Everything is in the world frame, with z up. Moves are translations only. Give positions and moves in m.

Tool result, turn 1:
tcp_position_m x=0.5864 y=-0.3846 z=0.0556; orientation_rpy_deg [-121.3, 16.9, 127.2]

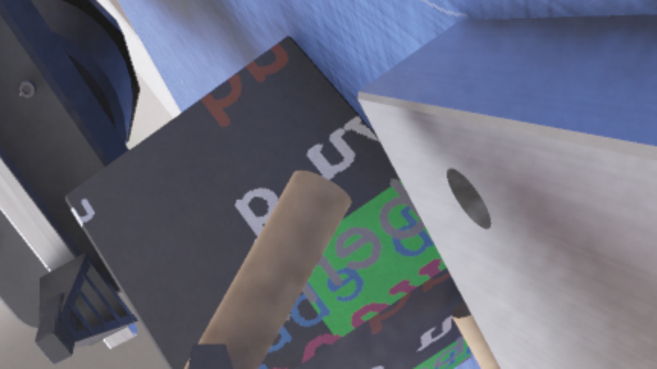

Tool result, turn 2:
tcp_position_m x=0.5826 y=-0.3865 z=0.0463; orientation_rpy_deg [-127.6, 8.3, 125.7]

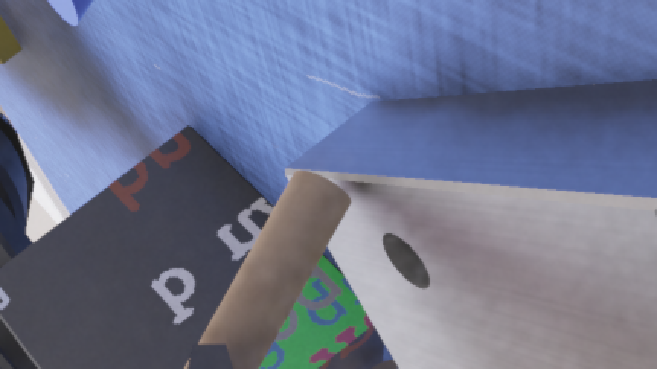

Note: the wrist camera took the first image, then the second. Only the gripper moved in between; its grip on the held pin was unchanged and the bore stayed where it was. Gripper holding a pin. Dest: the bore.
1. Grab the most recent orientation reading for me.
[-127.6, 8.3, 125.7]

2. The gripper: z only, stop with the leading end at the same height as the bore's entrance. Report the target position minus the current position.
x=0.0000 y=0.0000 z=-0.0033
